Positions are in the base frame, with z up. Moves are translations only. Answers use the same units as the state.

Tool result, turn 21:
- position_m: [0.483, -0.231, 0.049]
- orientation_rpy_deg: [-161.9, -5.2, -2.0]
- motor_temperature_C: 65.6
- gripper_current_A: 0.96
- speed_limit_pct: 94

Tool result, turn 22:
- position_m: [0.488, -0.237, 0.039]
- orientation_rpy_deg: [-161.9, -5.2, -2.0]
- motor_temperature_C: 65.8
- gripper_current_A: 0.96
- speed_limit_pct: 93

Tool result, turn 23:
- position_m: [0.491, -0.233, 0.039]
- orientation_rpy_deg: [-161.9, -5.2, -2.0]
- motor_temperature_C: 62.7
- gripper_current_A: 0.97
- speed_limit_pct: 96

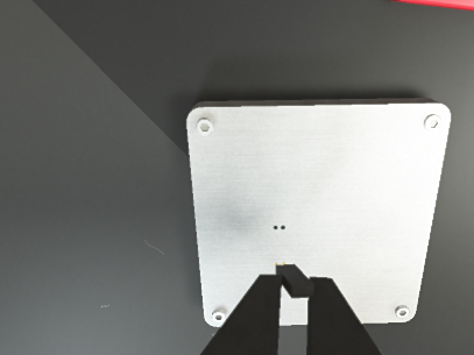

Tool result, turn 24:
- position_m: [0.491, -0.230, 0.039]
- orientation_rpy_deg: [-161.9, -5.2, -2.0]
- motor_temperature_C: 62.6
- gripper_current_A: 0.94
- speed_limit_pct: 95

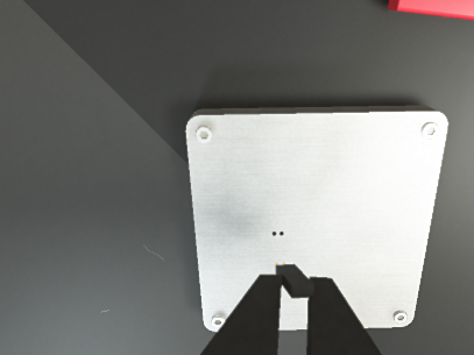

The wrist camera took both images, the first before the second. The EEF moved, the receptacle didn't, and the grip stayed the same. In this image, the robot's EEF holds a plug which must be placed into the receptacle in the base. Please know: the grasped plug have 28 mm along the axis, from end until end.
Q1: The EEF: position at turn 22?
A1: [0.488, -0.237, 0.039]
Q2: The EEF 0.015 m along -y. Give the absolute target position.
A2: [0.491, -0.245, 0.039]
